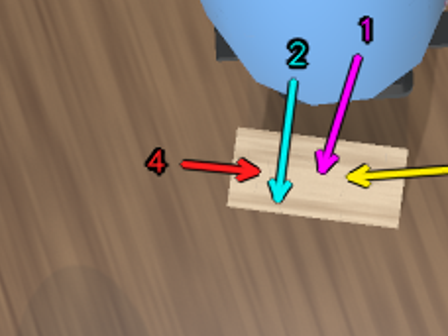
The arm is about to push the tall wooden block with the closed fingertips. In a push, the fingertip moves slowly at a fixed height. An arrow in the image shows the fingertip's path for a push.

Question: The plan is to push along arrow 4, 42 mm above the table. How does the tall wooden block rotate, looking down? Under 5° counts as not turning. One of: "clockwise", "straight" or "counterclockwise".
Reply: straight
